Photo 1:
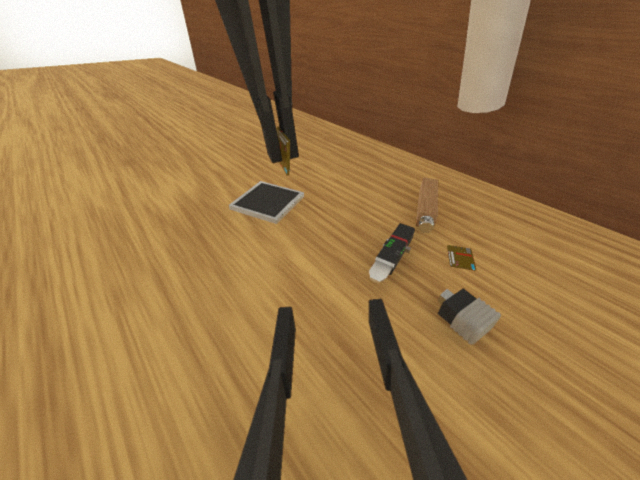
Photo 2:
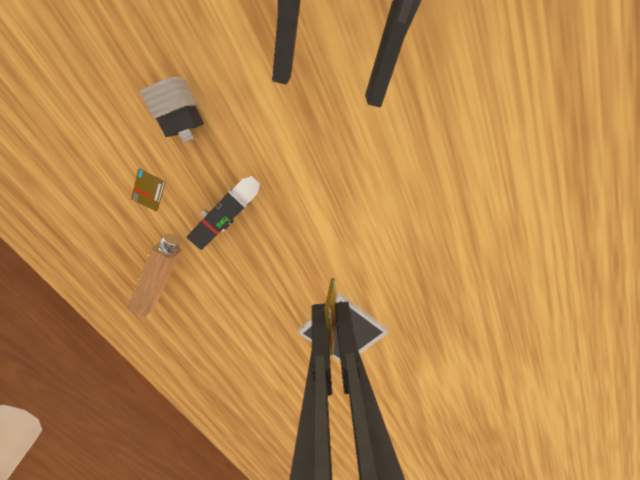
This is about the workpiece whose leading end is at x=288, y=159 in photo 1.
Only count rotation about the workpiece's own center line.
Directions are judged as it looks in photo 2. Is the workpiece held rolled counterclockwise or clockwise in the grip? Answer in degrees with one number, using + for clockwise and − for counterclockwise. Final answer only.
11

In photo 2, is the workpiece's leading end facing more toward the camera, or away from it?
Toward

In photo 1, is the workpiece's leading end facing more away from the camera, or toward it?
Toward
